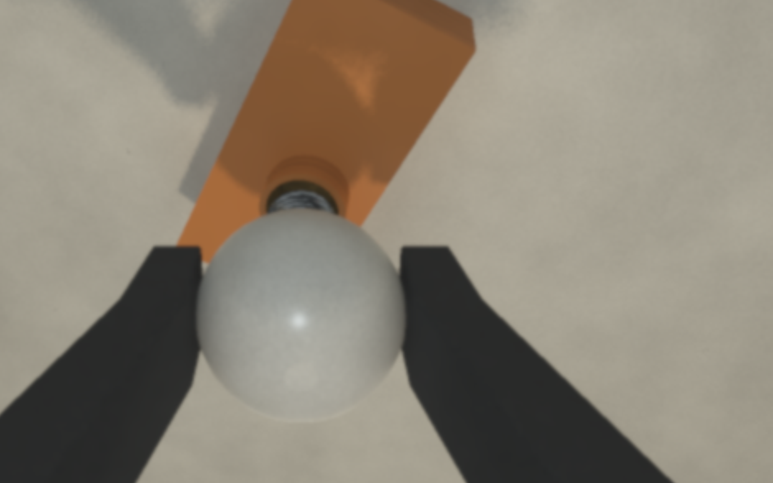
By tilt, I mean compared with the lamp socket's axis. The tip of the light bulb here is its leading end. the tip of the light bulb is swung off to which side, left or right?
left

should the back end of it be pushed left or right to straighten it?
left

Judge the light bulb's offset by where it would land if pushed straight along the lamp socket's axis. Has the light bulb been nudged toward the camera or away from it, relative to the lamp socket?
Away from it

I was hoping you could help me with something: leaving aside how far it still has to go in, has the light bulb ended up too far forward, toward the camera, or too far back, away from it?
back

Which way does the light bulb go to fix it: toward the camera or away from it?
Toward the camera, 2 mm.

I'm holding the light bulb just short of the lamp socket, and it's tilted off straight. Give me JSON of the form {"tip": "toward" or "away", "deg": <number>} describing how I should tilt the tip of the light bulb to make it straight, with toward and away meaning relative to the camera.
{"tip": "toward", "deg": 11}
